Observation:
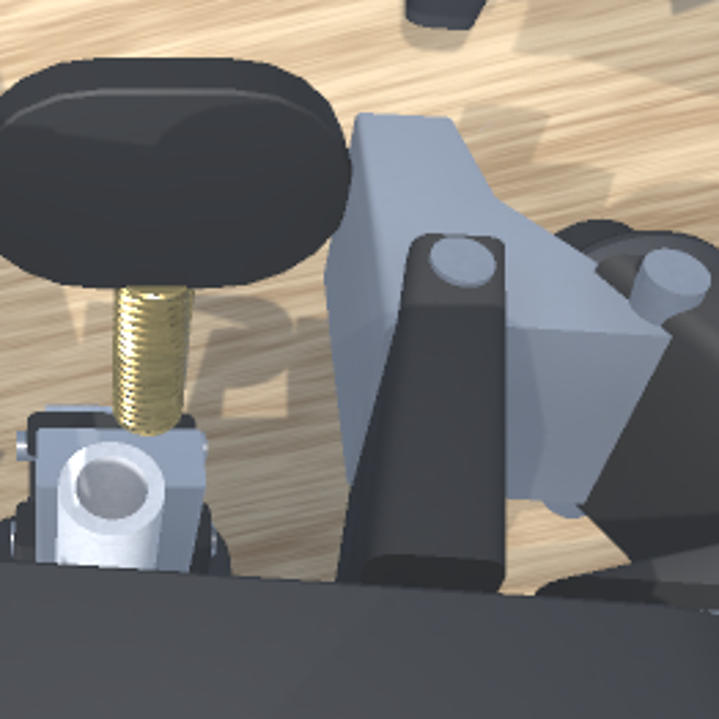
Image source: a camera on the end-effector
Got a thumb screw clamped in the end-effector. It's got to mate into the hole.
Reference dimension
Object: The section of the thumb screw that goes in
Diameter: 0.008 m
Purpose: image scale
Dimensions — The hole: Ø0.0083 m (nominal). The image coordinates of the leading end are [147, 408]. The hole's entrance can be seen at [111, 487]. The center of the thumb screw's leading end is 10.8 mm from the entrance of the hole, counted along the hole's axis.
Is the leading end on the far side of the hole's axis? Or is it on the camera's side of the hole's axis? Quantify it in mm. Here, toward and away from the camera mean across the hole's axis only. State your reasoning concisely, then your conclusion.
Leading end at [147, 408], hole at [111, 487]
Gap along the axis ≈ 10.8 mm
Pushed straight in, it lands at [141, 465]
Its miss has a component of 24.9 px away from the camera
Scale that way ≈ 7.5 px/mm
Offset = 24.9 / 7.5 = 3.3 mm
Answer: 3.3 mm to the far side
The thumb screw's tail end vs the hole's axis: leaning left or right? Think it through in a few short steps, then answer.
Leading end at [147, 408]
30 mm back along its center line: [158, 208]
If it were straight, that would be at [168, 208]
The difference has a component of 10.2 px left
At about 10.86 px/mm, that's 10.2 / 10.86 = 0.9 mm
Its tail end leans asin(0.9 / 30) = 2° that way, so its leading end points right
Answer: left
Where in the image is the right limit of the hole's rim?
[148, 490]
